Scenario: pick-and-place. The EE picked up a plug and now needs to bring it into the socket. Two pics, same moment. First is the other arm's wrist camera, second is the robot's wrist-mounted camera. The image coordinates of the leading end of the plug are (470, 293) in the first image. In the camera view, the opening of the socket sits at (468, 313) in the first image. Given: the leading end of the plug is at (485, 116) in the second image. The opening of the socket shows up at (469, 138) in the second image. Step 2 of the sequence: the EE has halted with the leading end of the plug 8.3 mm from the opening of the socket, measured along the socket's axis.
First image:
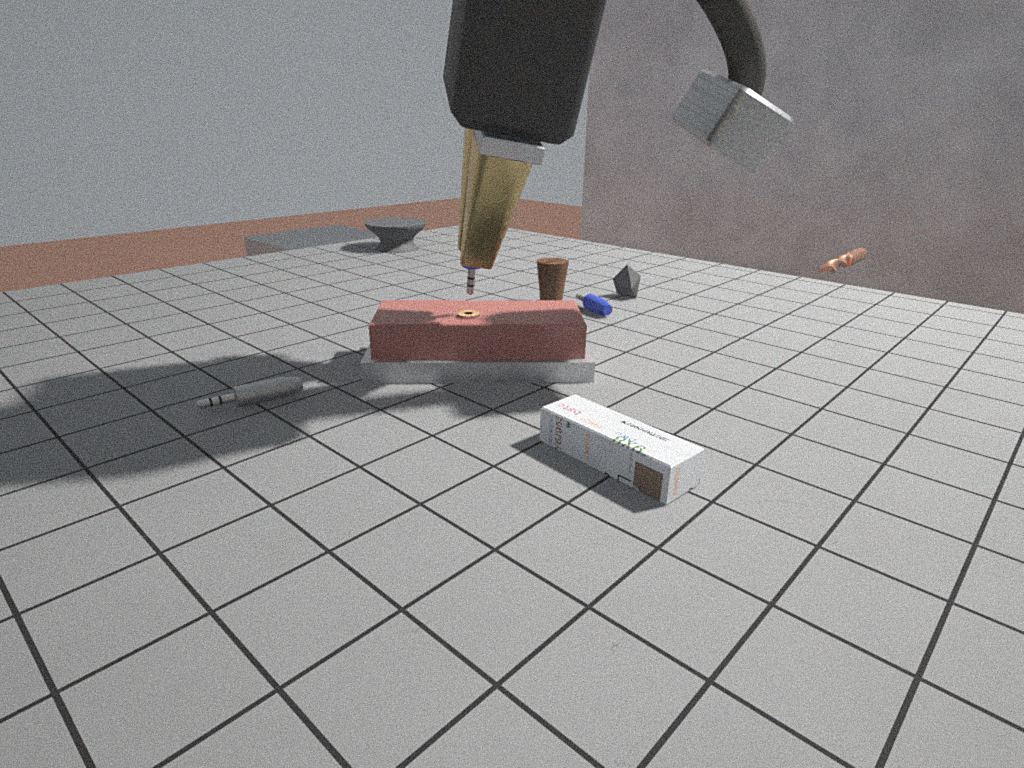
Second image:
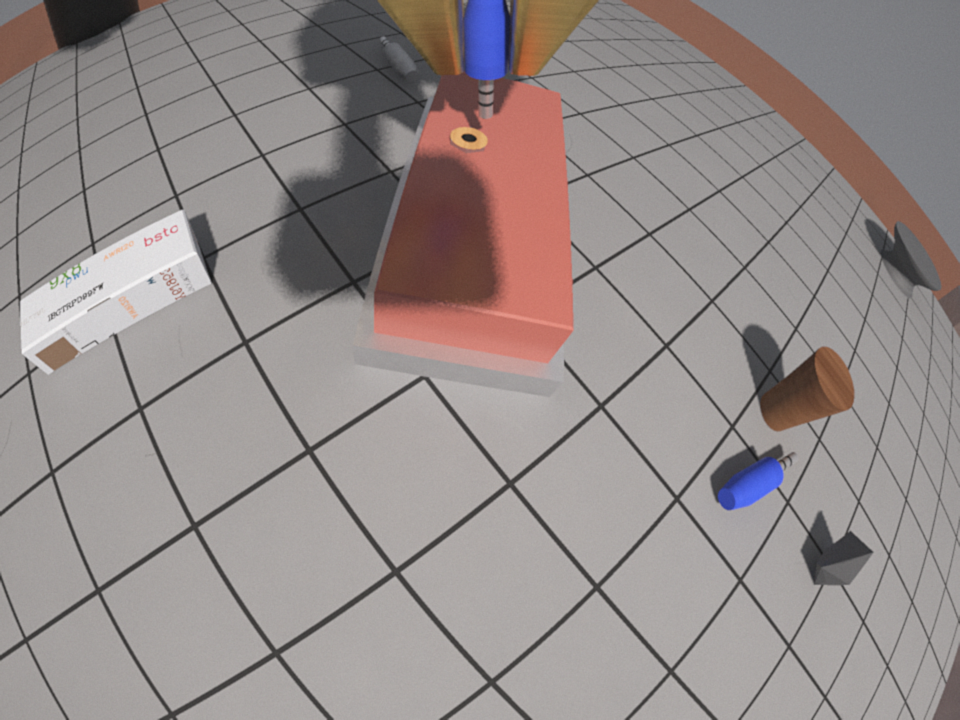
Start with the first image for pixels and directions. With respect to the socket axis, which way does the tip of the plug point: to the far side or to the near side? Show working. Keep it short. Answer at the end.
If it were straight, the plug would be seen about 75° from end-on
It's seen about 64° from end-on
Its rear end leans 75 - 64 = 11° to the near side, so its tip points to the far side
Answer: far side
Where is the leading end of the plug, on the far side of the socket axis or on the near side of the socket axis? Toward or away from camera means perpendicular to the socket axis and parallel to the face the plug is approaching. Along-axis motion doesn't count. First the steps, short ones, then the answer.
The first image: tip at (470, 293), socket at (468, 313)
The second image: tip at (485, 116), socket at (469, 138)
Let g be the gap along the axis, d the offset away from the first image's camera, and s the offset to the right in the first image
s ≈ 0.9 mm
In the first image it looks 8.7 mm out along the axis: 0.96 g + 0.29 d = 8.7
In the second image it looks 2.7 mm across the axis (right is positive): 1.0 d + 0.05 s = 2.7
Solving: g = 8.3 mm, d = 2.7 mm
Answer: far side
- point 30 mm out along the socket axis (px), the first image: (467, 246)
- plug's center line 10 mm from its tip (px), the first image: (471, 273)
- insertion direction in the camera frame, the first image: [-0.01, 0.92, 0.39]
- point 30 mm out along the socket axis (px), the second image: (495, 36)
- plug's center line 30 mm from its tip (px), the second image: (486, 7)
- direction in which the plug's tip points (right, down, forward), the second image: [0.00, 0.39, 0.92]
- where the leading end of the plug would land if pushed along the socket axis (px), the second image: (478, 141)
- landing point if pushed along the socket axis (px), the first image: (470, 311)
